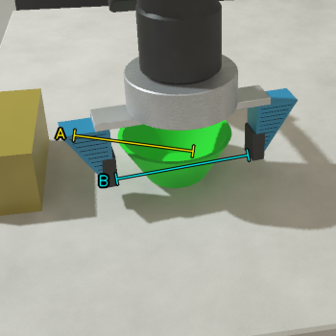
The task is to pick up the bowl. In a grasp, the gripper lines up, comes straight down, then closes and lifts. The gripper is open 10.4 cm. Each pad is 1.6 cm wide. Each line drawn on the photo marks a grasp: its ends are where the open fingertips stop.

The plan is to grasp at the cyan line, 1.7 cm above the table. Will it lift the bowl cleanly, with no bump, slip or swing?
Yes
